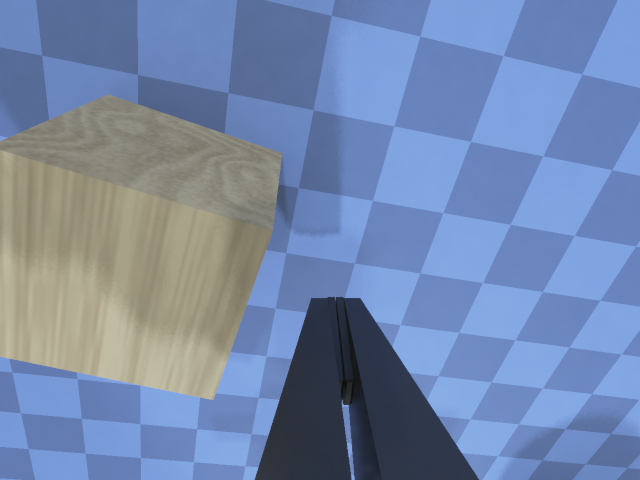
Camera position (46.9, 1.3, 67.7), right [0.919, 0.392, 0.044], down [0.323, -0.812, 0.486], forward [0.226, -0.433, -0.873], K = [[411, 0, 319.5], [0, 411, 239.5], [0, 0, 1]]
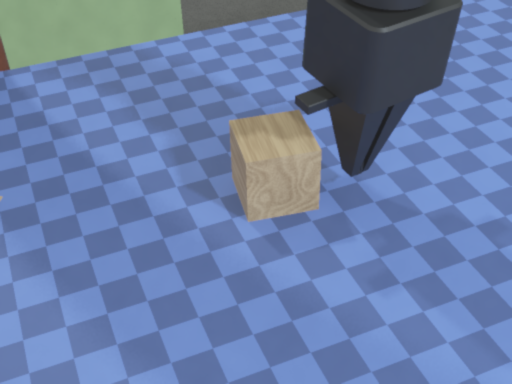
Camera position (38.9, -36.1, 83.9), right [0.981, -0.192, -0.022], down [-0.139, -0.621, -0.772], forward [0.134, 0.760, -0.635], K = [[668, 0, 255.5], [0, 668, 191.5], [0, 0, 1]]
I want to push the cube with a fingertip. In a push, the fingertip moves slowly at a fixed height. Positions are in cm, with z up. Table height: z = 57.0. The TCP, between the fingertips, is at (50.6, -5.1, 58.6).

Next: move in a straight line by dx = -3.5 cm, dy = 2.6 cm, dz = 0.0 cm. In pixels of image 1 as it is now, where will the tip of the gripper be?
(243, 185)

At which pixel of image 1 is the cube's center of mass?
(158, 239)

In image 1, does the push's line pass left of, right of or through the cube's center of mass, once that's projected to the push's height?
Right of it

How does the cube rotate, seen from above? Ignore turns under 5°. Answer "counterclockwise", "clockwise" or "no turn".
counterclockwise

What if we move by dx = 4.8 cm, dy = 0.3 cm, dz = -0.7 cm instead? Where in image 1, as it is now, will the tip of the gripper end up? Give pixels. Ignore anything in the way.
(473, 329)

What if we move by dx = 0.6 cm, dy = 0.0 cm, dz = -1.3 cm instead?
(347, 287)

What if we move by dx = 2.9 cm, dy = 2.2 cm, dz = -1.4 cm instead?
(449, 252)
